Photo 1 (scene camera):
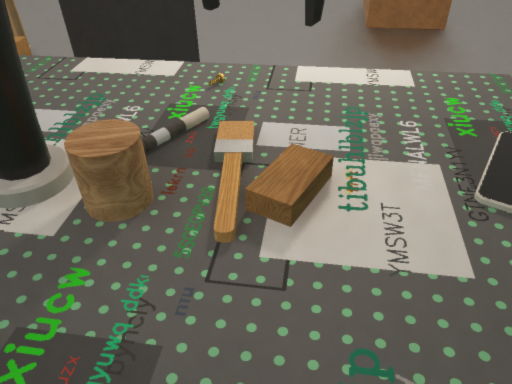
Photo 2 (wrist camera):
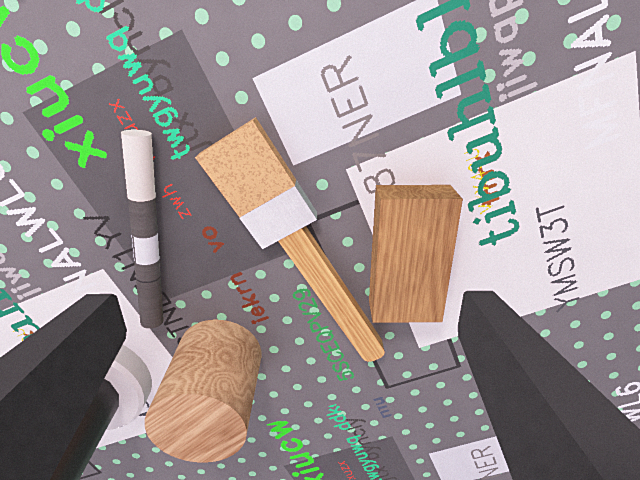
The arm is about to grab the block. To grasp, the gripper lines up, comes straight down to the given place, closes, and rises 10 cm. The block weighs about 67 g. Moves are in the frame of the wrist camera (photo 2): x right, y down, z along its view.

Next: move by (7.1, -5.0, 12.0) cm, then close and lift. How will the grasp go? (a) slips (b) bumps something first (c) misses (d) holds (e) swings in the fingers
d
